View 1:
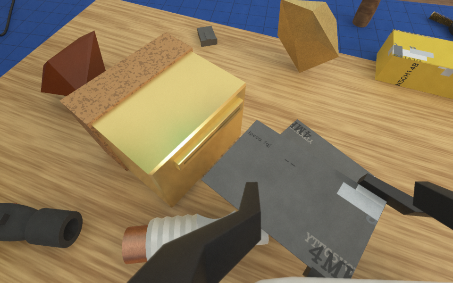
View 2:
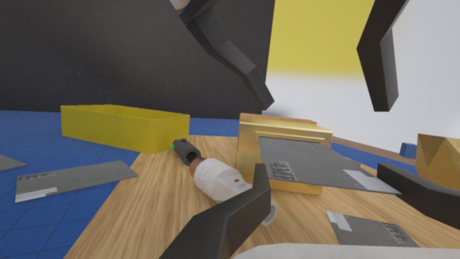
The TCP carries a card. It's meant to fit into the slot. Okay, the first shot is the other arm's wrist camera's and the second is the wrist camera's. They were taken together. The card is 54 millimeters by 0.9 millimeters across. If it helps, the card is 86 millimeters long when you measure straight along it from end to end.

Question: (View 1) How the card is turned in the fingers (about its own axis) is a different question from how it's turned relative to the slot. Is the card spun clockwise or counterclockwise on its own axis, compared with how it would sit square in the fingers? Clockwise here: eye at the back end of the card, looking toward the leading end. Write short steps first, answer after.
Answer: Across its leading end, its midline runs from (202, 177) to (255, 121)
Square in the fingers, that would run from (203, 179) to (255, 118)
So it's rolled about 7° clockwise
So: clockwise
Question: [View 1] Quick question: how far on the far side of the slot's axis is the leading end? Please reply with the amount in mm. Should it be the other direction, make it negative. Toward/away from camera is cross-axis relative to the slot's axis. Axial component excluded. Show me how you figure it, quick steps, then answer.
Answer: View 1: leading end at (230, 147), slot at (214, 133)
View 2: leading end at (290, 140), slot at (288, 140)
Let g be the gap along the axis, d the offset away from view 1's camera, and s the offset downward in view 1
s ≈ 0.9 mm
In view 1 it looks 13.1 mm out along the axis: 0.93 g + 0.38 d = 13.1
In view 2 it looks 1.0 mm out along the axis: 0.28 g + 0.88 d - 0.39 s = 1.0
Solving: g = 15.5 mm, d = -3.4 mm
So: -3.4
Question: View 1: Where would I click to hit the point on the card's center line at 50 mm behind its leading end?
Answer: (302, 198)
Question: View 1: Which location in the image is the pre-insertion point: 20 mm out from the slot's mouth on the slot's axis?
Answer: (238, 151)
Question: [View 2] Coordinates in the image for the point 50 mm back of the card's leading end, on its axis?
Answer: (307, 159)
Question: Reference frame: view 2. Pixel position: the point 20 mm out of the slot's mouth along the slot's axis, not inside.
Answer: (293, 145)
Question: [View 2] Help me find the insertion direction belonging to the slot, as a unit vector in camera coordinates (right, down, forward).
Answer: [0.10, -0.16, 0.98]
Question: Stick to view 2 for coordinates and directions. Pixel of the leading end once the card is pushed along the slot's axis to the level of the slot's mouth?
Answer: (286, 137)
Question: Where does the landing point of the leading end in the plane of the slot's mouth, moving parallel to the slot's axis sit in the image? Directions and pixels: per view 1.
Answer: (211, 133)
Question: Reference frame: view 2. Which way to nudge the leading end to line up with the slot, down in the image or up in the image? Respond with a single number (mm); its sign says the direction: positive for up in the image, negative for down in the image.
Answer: -2.9
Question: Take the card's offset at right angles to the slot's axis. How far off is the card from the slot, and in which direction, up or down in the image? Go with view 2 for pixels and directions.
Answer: 2.9 mm up
